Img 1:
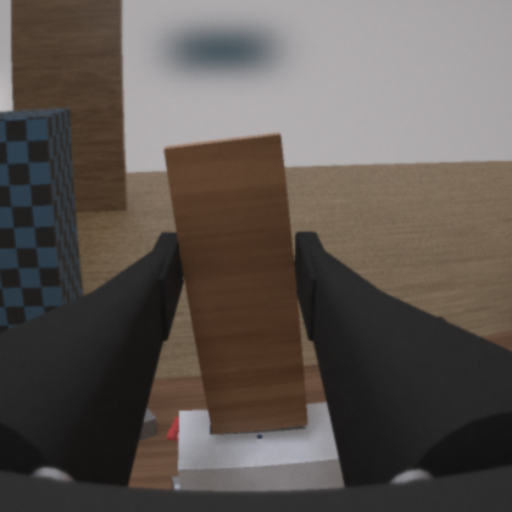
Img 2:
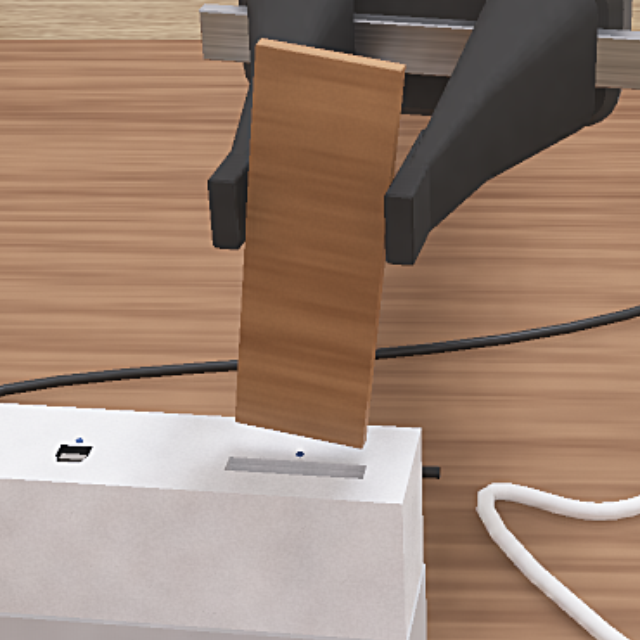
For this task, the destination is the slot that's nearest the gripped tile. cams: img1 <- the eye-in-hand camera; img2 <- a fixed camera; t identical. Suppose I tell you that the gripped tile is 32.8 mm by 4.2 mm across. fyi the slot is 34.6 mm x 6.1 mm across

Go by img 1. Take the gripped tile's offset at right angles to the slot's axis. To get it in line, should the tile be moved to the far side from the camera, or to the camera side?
To the far side from the camera, 7 mm.
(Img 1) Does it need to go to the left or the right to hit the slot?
left
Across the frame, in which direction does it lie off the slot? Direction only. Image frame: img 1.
right
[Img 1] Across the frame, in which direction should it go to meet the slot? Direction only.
left
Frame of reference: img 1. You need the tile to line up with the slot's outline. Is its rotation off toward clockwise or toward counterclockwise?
It's off toward clockwise.
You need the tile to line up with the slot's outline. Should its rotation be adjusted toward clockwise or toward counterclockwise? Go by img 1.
It should be adjusted toward counterclockwise.
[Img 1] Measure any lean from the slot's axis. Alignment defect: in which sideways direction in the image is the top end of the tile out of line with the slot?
Left
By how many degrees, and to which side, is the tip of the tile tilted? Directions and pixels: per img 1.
7° to the right
